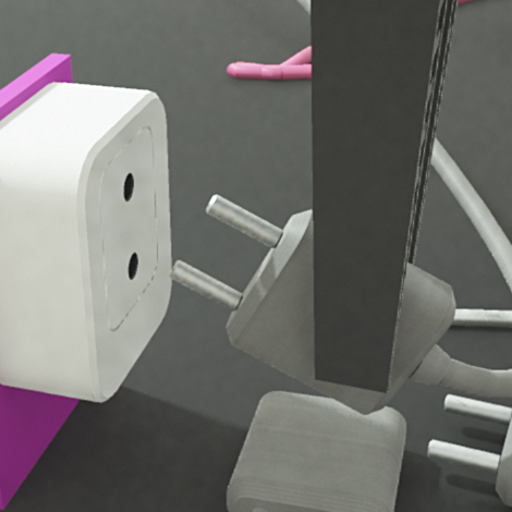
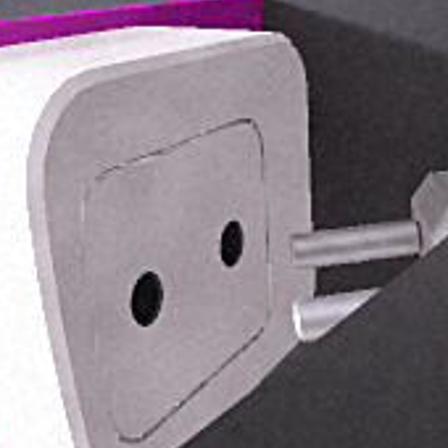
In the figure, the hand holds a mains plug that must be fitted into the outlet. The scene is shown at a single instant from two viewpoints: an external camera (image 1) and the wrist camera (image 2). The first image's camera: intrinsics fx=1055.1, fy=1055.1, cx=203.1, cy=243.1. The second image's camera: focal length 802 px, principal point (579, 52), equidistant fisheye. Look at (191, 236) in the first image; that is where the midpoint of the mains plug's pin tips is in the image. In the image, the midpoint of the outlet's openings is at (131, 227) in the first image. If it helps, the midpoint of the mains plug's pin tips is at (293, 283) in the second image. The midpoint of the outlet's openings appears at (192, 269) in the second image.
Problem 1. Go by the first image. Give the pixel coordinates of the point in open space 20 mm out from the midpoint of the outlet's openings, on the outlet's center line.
(220, 239)
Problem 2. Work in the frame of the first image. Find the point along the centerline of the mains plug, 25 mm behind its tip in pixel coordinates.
(294, 291)
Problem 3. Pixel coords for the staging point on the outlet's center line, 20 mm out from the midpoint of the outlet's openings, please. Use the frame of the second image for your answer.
(345, 295)
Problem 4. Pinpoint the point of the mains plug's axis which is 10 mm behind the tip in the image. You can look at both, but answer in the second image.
(379, 272)
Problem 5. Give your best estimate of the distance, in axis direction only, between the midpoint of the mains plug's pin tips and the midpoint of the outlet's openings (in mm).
13.4
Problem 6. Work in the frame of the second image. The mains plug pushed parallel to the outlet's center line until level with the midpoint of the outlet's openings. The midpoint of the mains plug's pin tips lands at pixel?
(194, 266)
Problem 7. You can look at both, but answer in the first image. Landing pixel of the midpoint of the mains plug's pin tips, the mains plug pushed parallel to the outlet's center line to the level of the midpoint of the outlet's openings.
(131, 228)
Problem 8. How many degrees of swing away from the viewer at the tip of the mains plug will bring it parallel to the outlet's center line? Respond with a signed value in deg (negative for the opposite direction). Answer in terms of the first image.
19
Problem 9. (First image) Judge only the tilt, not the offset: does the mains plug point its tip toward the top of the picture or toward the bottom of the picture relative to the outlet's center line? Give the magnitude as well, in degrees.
21° up
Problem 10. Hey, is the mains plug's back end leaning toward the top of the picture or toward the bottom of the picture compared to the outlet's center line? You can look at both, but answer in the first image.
Down
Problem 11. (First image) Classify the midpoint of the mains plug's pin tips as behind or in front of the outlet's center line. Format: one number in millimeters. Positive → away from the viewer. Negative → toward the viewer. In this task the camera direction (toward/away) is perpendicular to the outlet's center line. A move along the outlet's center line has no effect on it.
0.4
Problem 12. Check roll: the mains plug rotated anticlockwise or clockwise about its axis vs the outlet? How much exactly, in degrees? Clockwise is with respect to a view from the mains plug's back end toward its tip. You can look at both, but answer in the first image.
2° anticlockwise
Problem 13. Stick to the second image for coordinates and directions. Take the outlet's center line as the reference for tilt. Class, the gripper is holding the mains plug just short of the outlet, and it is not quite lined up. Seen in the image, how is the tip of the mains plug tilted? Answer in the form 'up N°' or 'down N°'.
down 17°
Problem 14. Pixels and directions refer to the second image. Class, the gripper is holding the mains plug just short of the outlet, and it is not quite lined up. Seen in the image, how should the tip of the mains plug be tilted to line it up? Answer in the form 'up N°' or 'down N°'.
up 17°
